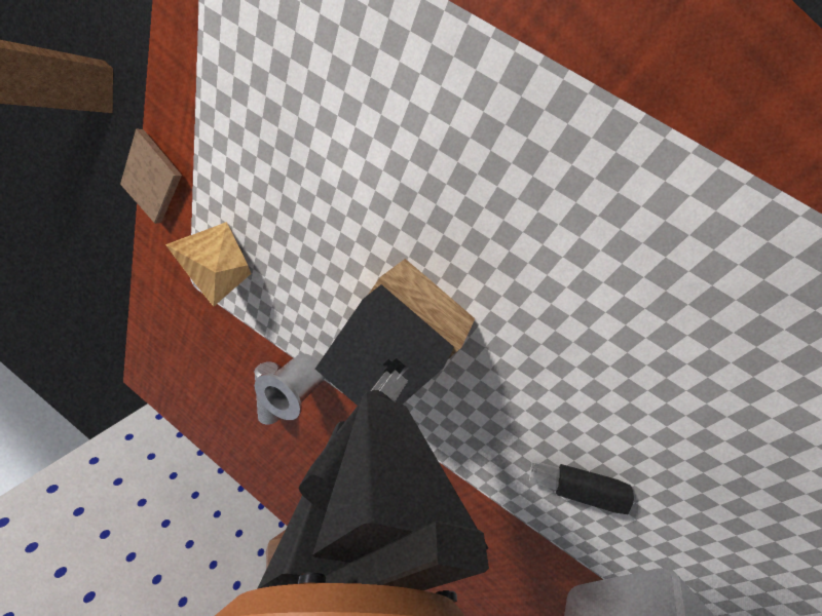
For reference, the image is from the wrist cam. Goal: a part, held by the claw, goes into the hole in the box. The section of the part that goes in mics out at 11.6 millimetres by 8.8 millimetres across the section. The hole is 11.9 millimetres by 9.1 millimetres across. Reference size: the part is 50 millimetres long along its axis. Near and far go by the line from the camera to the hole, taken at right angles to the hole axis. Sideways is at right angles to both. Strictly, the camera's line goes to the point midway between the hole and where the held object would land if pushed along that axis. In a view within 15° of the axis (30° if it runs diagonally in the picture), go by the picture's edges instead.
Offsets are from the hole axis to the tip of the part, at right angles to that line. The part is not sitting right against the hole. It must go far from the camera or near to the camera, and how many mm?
Far from the camera, by 4 mm.
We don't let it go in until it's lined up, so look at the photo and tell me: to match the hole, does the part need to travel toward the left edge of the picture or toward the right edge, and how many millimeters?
Toward the left edge, 3 mm
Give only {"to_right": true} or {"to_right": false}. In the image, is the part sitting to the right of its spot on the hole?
{"to_right": true}
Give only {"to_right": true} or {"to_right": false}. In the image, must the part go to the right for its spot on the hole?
{"to_right": false}
